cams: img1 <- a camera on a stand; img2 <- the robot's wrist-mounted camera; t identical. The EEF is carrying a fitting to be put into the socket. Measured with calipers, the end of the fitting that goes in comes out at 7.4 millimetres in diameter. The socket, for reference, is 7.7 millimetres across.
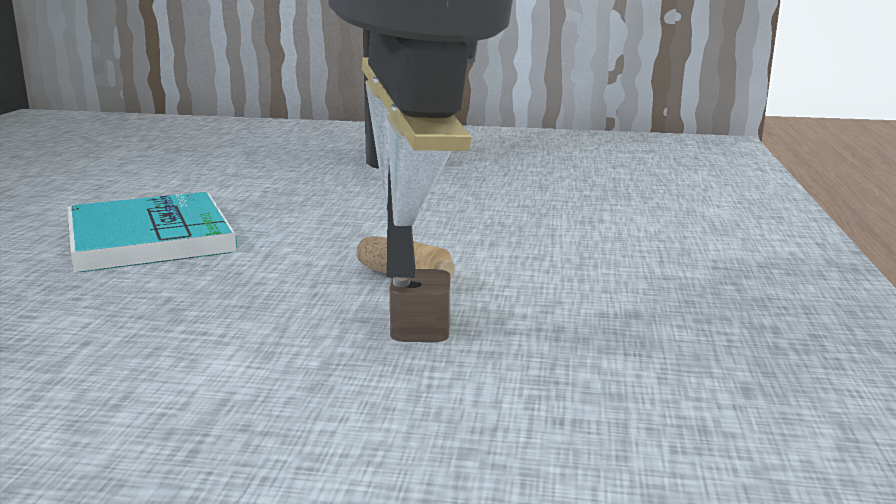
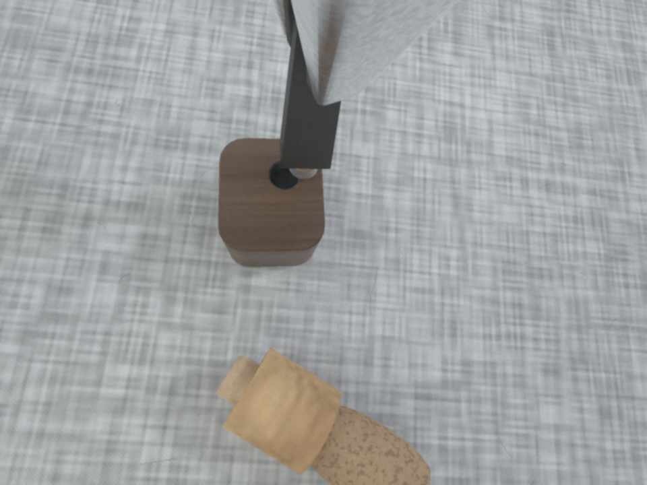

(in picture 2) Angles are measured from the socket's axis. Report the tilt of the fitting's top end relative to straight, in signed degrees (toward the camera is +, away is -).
-10°
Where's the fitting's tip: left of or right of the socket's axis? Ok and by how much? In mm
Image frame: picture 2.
right, 4 mm
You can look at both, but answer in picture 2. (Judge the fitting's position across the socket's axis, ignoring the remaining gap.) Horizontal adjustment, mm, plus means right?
-4 mm
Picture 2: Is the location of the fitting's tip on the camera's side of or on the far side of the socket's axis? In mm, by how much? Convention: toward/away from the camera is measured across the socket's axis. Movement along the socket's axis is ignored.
far side, 2 mm
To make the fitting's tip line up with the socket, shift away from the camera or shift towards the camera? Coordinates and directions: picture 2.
towards
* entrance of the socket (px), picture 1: (412, 284)
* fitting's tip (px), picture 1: (401, 283)
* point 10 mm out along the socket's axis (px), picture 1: (412, 263)
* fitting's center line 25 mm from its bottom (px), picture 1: (399, 233)
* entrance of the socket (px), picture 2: (284, 174)
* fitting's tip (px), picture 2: (303, 167)
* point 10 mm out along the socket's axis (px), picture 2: (286, 157)
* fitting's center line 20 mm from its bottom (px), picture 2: (310, 113)
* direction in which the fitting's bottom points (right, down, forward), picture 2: [-0.12, 0.40, 0.91]
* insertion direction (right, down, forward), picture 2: [-0.12, 0.24, 0.96]
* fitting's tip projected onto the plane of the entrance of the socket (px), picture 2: (302, 169)
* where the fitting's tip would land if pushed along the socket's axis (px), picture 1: (401, 285)
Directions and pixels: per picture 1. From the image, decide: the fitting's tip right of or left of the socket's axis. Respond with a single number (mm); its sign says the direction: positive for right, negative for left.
-5
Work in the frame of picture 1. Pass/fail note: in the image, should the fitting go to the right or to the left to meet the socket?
To the right
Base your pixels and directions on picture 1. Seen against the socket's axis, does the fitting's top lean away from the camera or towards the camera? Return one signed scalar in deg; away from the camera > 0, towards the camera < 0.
-10
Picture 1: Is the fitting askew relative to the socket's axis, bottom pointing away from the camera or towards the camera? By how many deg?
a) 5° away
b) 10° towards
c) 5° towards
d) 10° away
d
